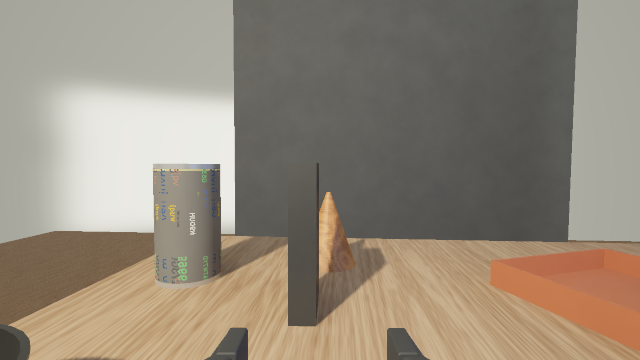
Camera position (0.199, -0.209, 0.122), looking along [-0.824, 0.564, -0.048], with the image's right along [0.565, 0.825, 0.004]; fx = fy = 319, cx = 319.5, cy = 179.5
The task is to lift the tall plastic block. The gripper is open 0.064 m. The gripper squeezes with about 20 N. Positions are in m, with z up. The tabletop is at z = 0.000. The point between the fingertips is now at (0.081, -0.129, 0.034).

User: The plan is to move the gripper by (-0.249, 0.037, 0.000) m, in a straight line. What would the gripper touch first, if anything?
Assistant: The tall plastic block
